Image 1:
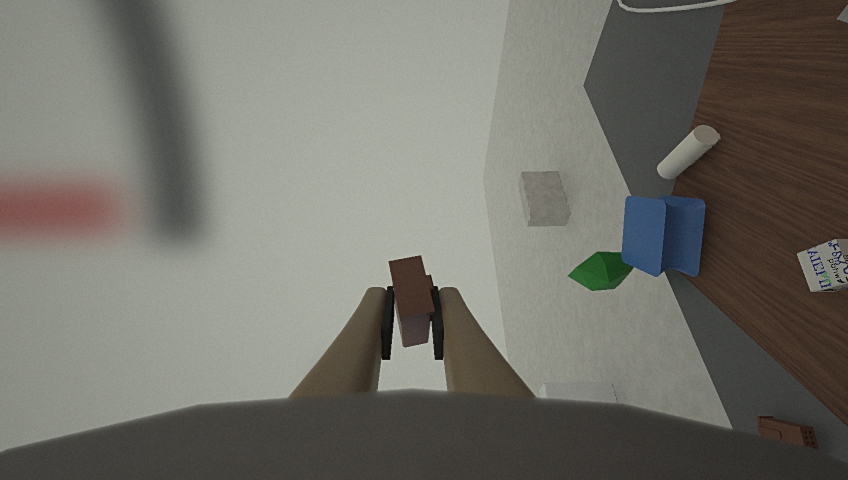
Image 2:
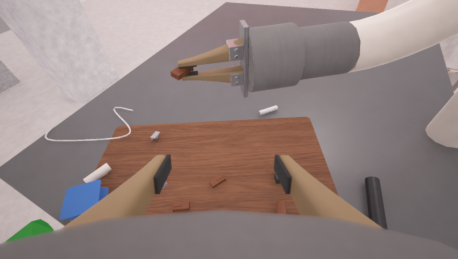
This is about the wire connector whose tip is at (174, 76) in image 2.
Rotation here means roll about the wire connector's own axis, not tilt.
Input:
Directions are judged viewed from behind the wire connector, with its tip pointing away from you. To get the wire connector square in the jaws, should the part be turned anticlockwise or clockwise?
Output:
clockwise
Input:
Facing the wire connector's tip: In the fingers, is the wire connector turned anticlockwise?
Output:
no
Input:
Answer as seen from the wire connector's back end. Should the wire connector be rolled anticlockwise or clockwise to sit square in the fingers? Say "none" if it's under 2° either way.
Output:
clockwise
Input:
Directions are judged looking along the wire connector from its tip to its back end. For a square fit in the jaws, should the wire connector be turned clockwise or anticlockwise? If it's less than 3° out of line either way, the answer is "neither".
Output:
anticlockwise
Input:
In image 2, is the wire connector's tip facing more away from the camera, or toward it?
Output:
toward
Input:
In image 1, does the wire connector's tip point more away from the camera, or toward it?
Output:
away
